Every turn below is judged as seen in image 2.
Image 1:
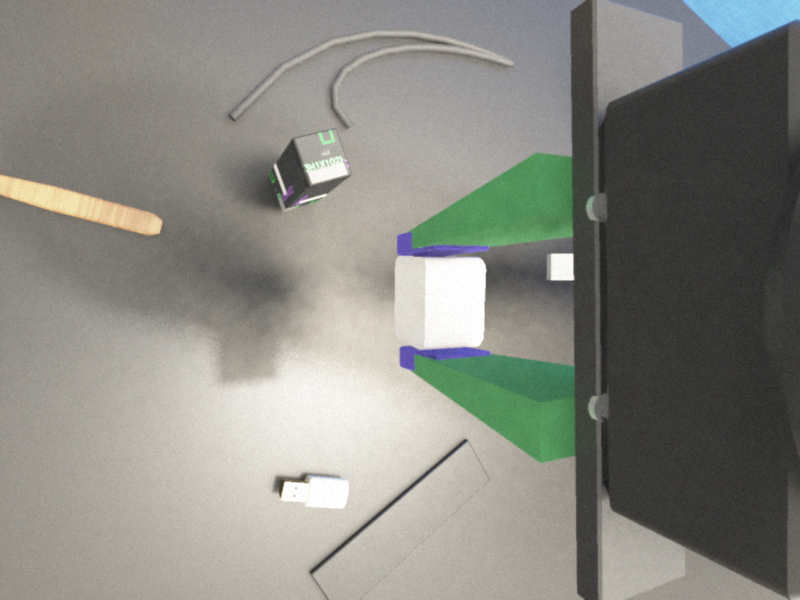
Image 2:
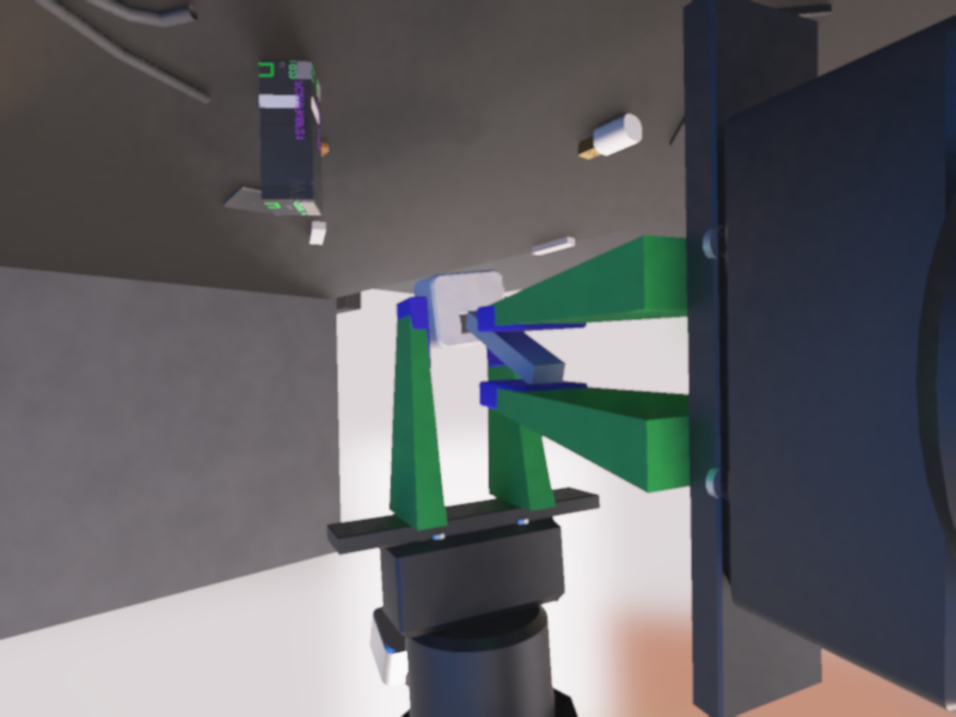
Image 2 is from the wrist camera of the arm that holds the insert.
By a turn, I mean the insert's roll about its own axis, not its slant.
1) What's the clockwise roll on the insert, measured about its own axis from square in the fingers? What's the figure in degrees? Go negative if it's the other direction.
-3
